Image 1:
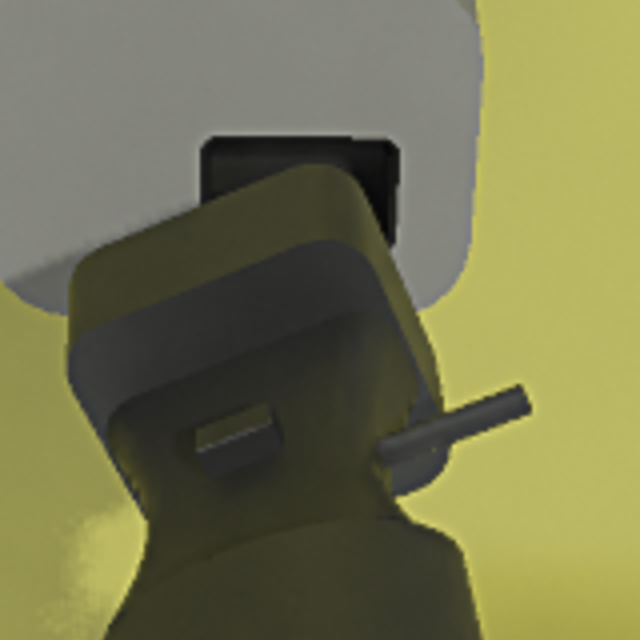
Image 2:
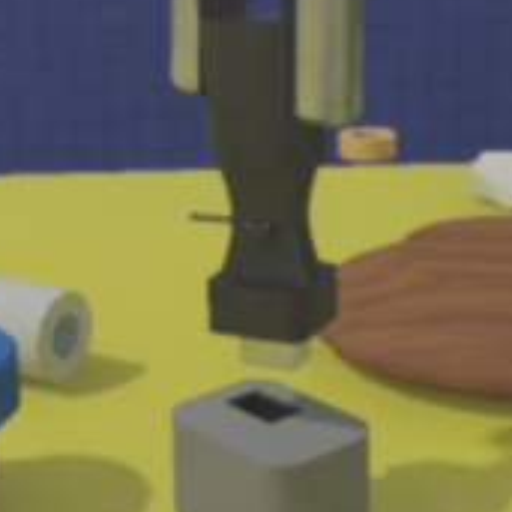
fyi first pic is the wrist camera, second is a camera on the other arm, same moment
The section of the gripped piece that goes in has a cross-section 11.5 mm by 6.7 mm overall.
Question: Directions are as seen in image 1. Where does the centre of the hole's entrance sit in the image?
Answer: x=299, y=196
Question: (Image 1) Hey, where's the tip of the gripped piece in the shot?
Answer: x=251, y=269
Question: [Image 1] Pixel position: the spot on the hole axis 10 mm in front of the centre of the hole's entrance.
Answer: x=301, y=268
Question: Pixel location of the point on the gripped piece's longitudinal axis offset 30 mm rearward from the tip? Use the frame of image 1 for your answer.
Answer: x=270, y=530
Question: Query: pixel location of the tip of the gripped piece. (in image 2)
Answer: x=275, y=362
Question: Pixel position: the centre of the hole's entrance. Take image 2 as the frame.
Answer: x=263, y=406
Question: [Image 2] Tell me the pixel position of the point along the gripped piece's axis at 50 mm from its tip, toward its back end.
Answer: x=265, y=95
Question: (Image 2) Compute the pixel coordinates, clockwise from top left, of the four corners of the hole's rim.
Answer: x=226, y=401, x=257, y=390, x=301, y=410, x=270, y=422
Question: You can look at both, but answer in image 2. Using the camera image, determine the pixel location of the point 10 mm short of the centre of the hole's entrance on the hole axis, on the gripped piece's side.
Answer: x=263, y=356
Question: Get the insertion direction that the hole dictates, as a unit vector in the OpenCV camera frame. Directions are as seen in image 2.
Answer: [0.02, 0.97, 0.25]
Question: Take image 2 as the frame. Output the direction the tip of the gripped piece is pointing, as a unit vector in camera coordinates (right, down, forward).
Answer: [0.04, 0.97, 0.22]
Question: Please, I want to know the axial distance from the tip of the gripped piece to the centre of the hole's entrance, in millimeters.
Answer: 10 mm
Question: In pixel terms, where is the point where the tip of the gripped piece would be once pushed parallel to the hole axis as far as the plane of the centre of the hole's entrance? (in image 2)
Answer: x=276, y=411
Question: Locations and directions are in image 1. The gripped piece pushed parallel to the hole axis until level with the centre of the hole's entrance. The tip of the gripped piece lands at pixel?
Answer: x=251, y=198
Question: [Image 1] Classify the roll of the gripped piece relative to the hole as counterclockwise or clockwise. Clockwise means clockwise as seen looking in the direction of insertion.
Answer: Counterclockwise
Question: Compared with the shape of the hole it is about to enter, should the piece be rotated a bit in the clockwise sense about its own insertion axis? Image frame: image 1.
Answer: Yes
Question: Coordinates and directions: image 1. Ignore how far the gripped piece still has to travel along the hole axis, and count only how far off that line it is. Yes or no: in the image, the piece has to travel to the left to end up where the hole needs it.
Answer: No
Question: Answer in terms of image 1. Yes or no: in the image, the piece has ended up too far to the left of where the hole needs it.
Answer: Yes
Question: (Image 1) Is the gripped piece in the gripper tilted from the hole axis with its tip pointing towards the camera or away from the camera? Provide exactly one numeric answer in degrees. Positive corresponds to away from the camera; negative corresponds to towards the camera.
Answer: 0
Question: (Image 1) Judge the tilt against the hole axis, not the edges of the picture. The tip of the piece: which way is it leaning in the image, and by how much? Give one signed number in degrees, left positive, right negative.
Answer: 2°
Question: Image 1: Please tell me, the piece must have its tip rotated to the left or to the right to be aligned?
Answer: To the right.
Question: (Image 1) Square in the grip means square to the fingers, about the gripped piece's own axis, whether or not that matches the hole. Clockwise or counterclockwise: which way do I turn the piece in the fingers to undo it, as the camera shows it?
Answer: clockwise
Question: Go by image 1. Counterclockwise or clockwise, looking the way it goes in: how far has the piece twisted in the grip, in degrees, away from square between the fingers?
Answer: counterclockwise, 24 degrees
